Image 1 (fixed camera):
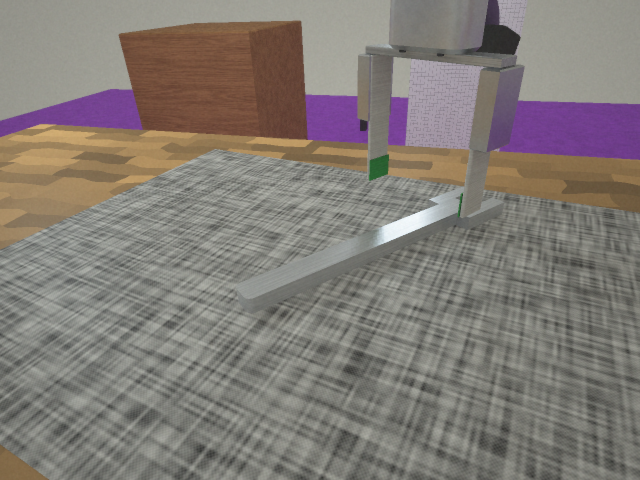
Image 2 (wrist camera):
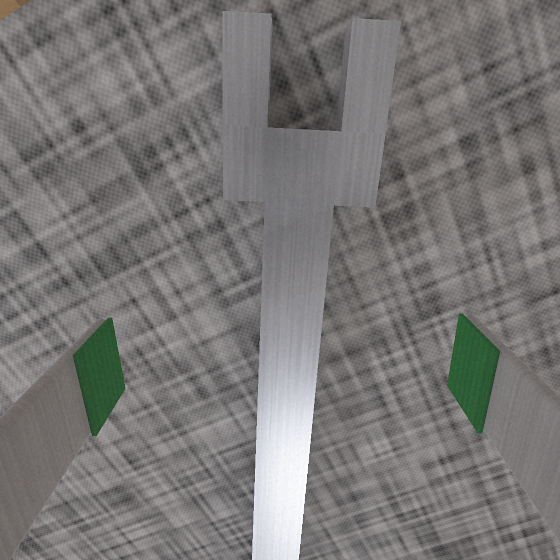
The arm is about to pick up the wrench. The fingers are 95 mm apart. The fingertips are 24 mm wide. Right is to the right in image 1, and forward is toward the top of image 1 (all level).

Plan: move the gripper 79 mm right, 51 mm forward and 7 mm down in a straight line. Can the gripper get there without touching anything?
Yes
